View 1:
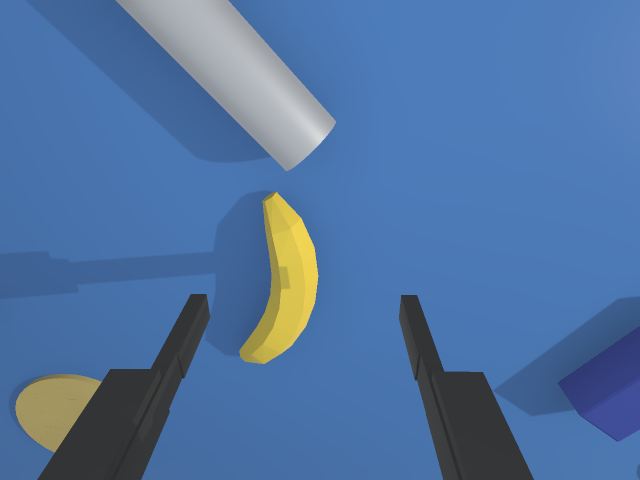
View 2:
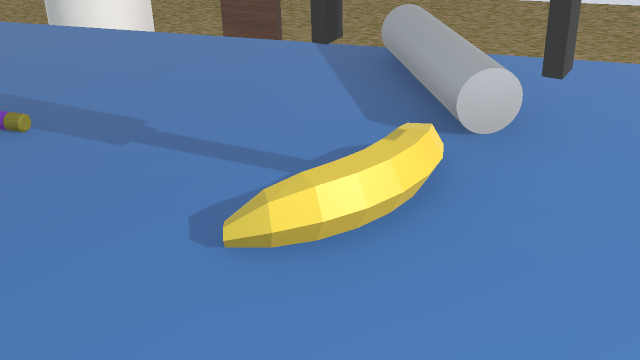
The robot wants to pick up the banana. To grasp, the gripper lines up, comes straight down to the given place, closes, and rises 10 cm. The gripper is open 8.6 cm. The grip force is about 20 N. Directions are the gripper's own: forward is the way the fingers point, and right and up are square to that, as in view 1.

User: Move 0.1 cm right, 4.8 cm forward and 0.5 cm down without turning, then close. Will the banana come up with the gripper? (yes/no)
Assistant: yes

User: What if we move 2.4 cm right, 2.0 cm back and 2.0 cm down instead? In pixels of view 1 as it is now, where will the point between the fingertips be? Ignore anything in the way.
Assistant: (358, 373)

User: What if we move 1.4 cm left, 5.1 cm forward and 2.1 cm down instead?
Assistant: (285, 283)
